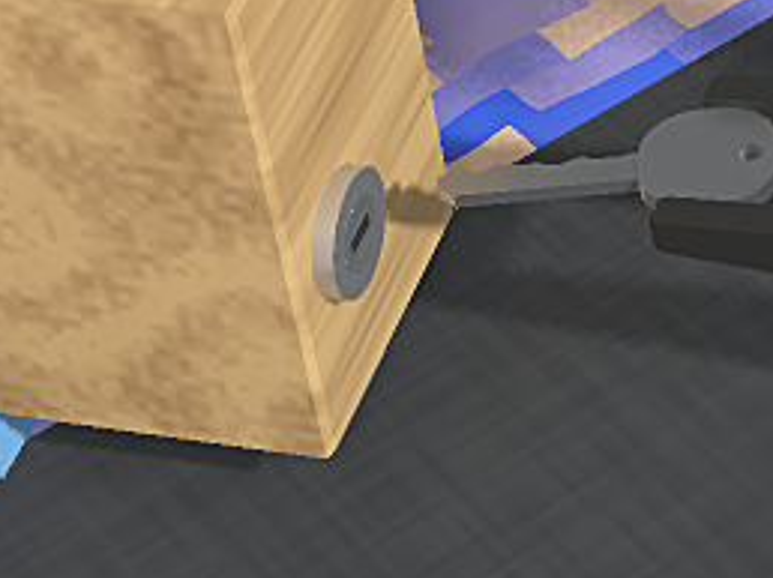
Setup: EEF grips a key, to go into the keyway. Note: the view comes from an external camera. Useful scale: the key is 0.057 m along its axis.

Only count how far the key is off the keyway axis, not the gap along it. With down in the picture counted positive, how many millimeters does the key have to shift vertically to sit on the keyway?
9 mm
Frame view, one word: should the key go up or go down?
down
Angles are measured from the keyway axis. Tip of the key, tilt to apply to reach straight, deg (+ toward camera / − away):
-10°
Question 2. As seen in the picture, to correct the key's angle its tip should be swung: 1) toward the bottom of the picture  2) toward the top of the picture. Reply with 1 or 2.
2
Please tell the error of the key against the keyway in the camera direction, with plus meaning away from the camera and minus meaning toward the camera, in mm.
+9 mm
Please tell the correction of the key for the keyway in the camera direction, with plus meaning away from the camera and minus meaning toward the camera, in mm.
-9 mm
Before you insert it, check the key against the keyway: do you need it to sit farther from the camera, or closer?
Closer
